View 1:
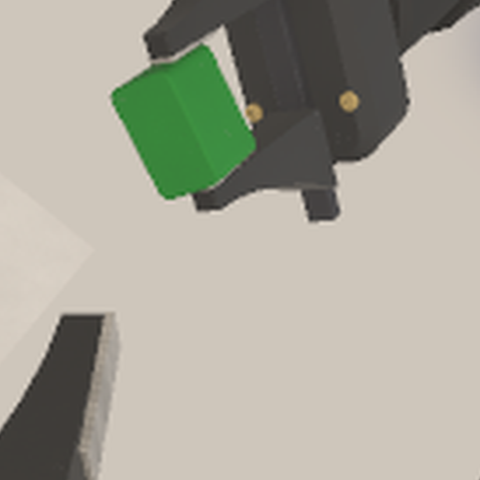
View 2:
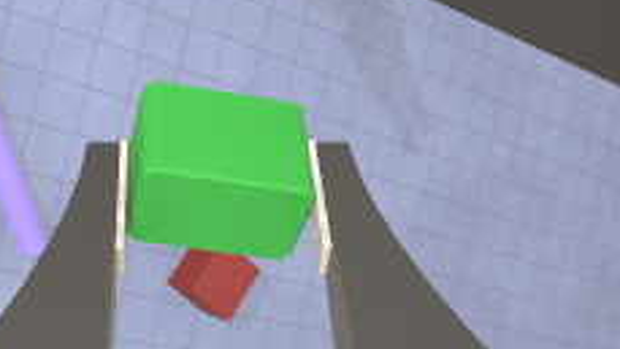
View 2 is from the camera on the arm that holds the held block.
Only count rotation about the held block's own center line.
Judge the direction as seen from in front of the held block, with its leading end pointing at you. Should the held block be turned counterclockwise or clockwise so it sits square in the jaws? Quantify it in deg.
12° clockwise
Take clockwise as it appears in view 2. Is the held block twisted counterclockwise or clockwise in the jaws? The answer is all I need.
Clockwise
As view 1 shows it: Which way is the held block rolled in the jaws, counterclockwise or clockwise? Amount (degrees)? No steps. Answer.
12° counterclockwise
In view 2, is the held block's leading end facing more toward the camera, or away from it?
Away
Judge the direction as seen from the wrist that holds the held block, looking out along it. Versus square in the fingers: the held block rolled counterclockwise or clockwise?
Clockwise
